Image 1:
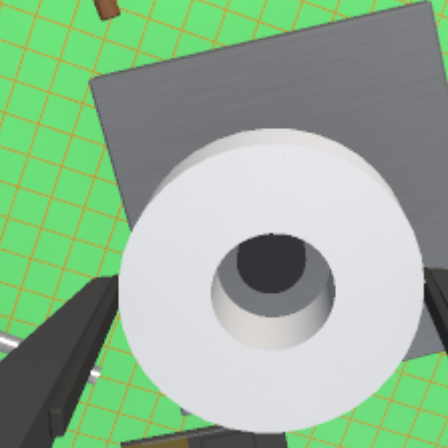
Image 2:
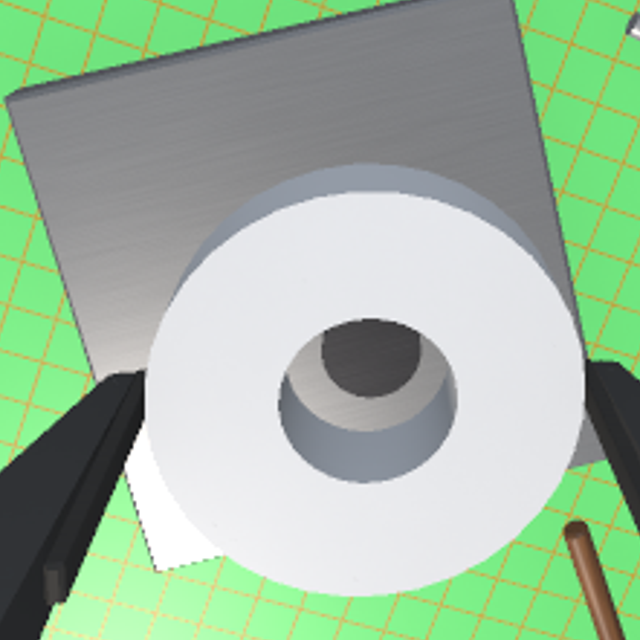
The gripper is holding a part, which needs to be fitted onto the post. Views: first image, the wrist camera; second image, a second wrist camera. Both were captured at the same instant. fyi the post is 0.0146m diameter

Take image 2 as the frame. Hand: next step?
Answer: It's lined up and straight, so push it straight on.
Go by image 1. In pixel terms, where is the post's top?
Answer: [271, 261]
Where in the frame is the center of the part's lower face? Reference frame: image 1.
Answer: [273, 264]
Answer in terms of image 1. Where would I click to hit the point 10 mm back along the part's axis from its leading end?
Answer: [273, 286]
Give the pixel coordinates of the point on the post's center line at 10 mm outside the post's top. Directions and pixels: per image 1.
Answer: [270, 282]
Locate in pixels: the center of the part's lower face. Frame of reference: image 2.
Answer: [367, 356]
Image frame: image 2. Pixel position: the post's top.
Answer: [371, 352]
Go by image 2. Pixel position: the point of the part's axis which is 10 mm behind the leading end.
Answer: [368, 391]
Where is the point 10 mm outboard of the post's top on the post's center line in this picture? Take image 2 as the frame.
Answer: [372, 386]
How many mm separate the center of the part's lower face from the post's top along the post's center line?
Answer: 1.4 mm
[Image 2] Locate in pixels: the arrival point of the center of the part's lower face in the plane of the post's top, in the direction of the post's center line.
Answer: [367, 351]
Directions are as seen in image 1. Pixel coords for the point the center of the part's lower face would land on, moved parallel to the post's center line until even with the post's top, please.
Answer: [274, 261]
